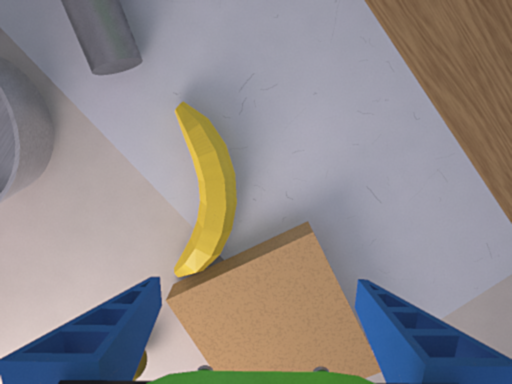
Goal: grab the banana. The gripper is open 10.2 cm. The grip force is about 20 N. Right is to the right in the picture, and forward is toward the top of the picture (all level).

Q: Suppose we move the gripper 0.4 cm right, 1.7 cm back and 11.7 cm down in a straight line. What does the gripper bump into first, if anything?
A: Nothing
